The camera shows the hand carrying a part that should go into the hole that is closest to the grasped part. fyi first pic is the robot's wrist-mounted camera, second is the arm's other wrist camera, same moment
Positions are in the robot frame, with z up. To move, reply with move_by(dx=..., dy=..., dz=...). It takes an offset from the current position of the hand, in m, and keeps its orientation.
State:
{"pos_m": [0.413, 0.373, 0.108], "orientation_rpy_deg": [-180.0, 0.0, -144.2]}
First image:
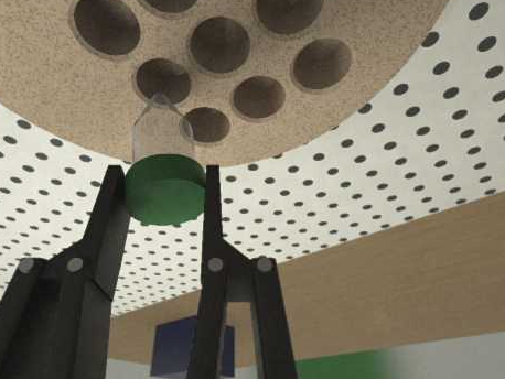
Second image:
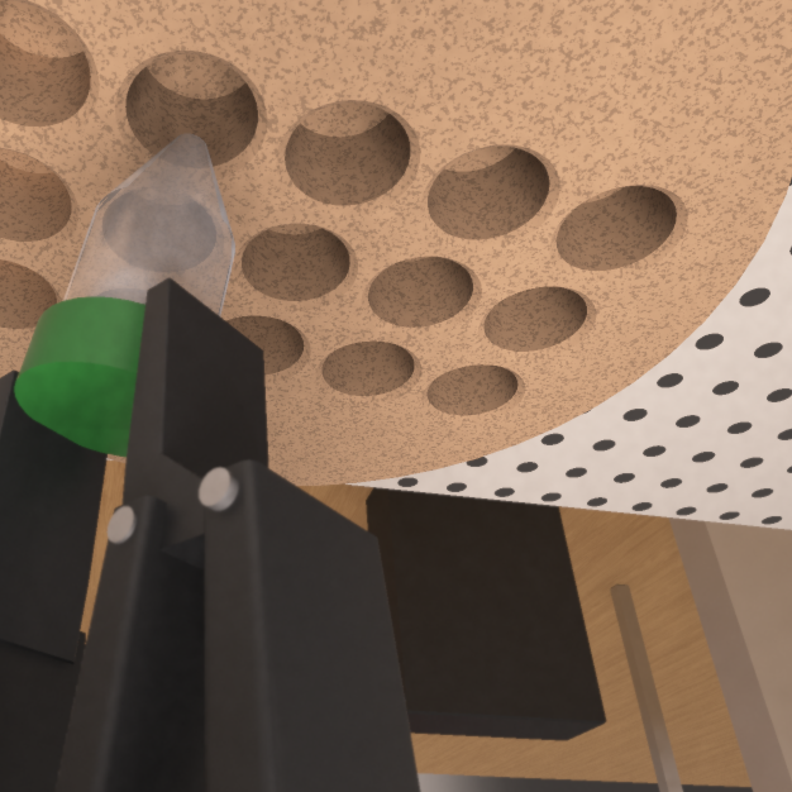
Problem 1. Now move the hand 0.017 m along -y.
move_by(dx=0.000, dy=-0.017, dz=0.000)
